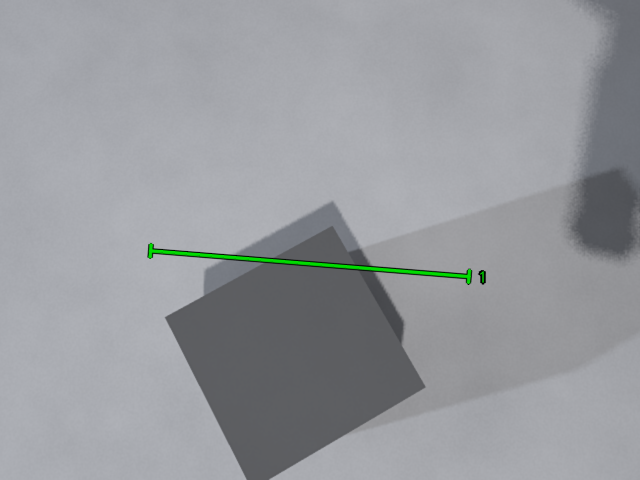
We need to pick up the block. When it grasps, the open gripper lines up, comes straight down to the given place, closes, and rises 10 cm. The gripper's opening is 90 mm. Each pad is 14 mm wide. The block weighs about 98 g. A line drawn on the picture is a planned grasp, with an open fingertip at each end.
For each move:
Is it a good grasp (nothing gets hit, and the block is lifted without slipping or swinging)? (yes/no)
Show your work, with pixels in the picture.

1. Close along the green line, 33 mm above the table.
Open fingertips: (150, 250) and (468, 276)
Way in: clear.
The fingers overlap it by 16 mm from their tips.
They meet a corner or a slope.
That's too steep for friction to hold.
Answer: no
